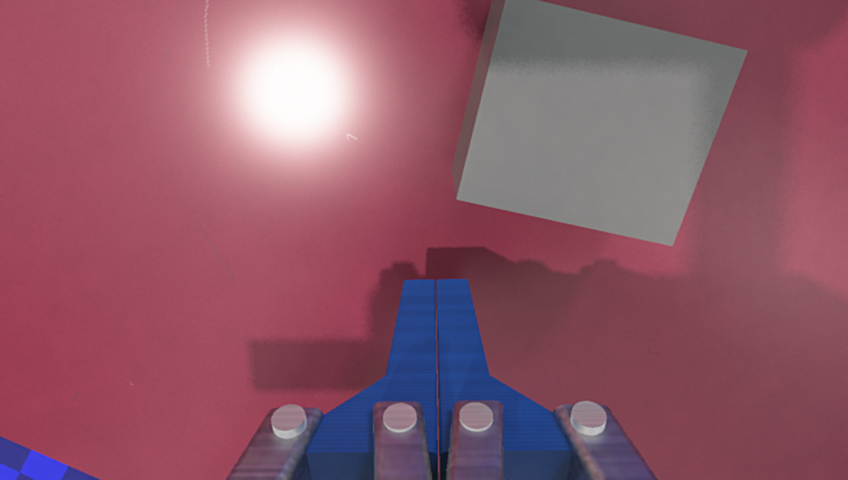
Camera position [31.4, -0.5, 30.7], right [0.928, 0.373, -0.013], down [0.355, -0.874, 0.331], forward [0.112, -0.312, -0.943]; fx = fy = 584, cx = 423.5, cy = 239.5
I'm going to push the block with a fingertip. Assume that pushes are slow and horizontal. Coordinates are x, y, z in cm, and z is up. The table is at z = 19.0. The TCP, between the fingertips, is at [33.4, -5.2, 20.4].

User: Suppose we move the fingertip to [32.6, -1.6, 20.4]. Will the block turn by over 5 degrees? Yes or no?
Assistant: Yes
